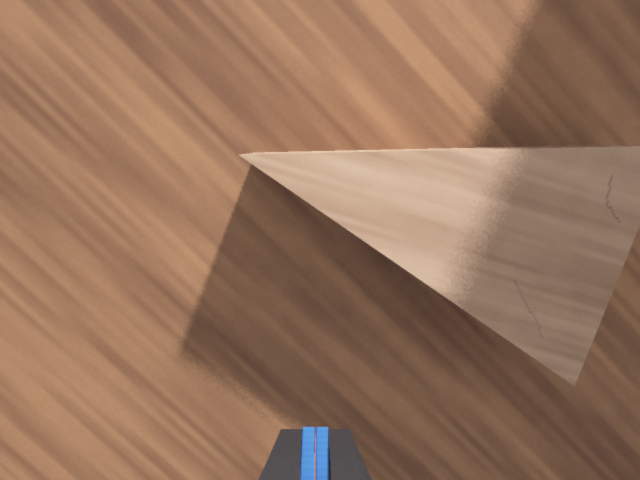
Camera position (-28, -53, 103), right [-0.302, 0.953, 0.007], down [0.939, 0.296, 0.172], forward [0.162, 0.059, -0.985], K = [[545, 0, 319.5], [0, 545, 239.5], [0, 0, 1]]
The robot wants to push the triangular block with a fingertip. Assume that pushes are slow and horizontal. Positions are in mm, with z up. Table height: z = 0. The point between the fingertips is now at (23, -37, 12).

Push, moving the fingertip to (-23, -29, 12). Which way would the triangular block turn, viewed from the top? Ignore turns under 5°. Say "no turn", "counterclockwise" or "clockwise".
clockwise
